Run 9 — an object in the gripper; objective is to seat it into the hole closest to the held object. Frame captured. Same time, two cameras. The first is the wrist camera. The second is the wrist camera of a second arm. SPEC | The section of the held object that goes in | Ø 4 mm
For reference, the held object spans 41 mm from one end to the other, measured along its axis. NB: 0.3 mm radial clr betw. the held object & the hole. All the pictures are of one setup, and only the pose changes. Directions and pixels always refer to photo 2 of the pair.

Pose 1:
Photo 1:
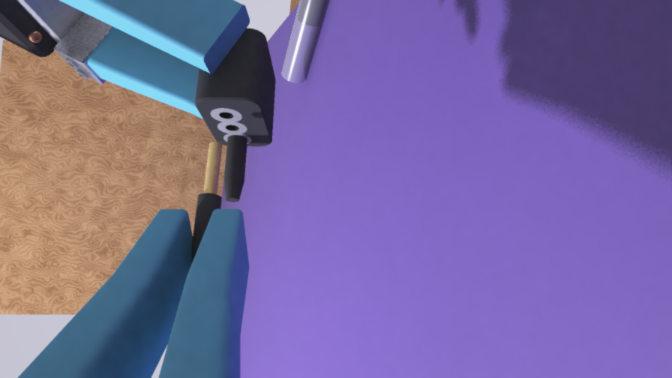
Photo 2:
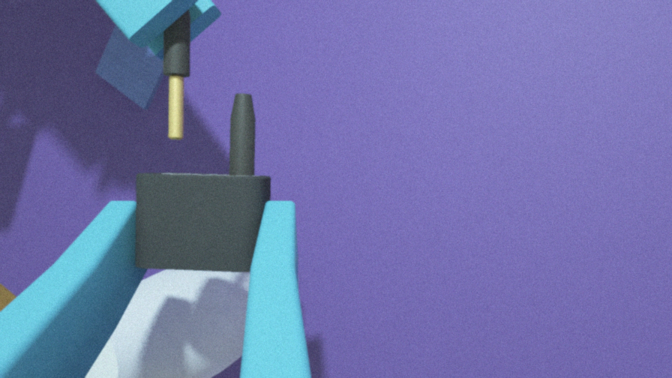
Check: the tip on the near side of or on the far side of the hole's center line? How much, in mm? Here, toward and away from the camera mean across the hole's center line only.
2.1 mm to the near side
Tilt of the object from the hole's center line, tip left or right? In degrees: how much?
0°
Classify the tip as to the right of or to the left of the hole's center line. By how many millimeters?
1.1 mm left
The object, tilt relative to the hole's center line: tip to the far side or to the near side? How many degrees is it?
1° to the far side
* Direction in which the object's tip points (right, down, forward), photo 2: [-0.03, 1.00, 0.05]

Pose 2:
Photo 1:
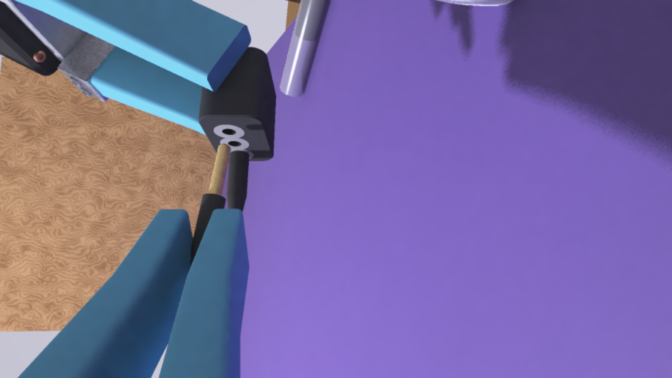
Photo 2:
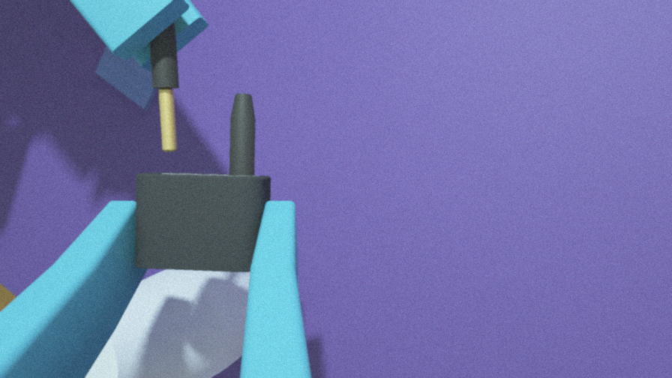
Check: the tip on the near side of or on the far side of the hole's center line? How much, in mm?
0.9 mm to the far side
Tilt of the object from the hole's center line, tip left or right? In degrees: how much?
4° right
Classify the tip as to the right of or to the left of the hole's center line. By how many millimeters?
2.7 mm left
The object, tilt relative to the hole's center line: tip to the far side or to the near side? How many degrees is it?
5° to the far side
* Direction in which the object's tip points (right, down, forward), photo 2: [0.02, 0.99, 0.14]

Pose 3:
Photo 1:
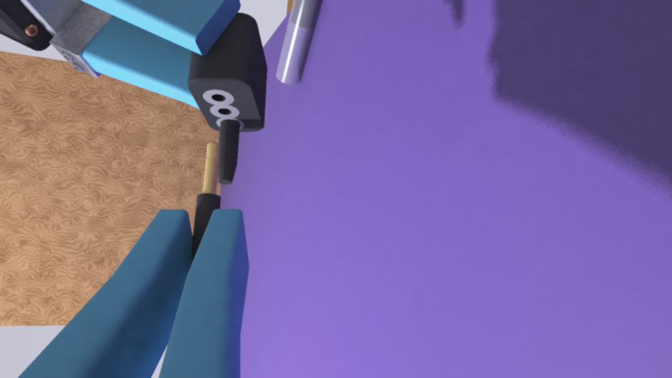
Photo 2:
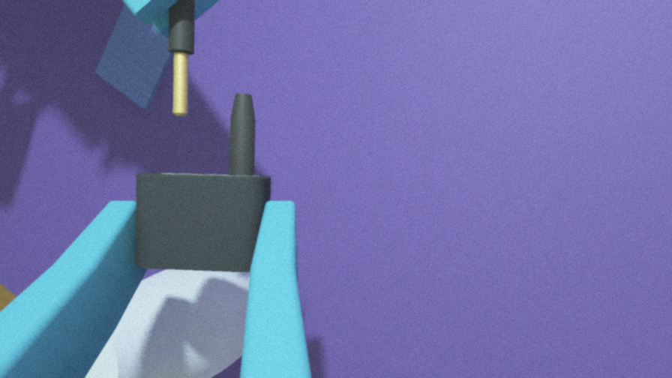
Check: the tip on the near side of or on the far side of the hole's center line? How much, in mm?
0.0 mm
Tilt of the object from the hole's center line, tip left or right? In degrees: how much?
0°
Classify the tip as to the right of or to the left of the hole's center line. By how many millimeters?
0.0 mm
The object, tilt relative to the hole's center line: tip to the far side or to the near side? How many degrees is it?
0°
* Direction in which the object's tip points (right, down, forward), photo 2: [-0.03, 1.00, 0.04]
